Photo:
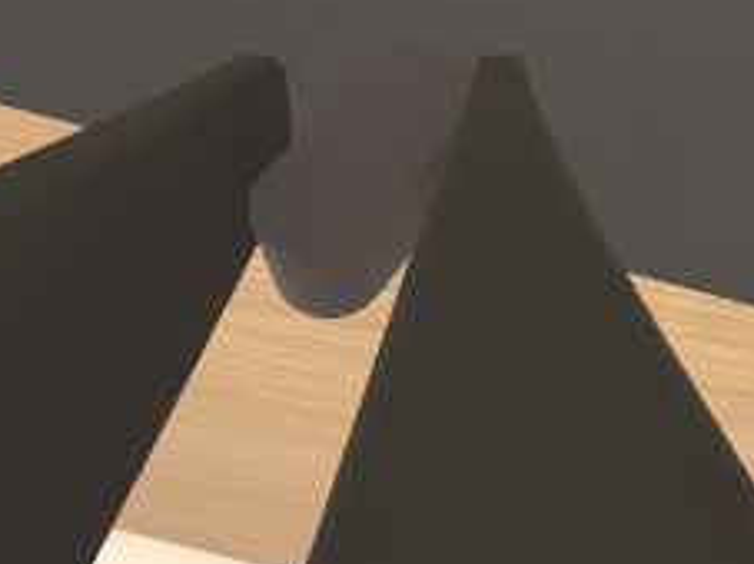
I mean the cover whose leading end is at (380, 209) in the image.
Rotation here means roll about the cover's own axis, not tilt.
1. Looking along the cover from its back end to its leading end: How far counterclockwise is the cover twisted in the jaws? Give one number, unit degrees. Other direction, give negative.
-31
